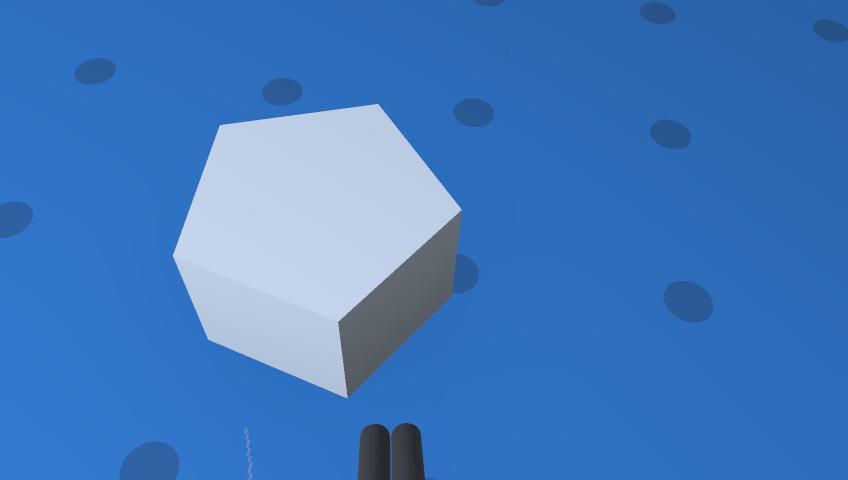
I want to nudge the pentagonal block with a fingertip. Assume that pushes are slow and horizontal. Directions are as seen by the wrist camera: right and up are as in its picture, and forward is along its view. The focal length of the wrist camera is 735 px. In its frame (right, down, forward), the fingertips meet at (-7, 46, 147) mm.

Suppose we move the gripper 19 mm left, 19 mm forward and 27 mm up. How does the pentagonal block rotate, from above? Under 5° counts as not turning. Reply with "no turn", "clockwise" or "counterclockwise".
clockwise
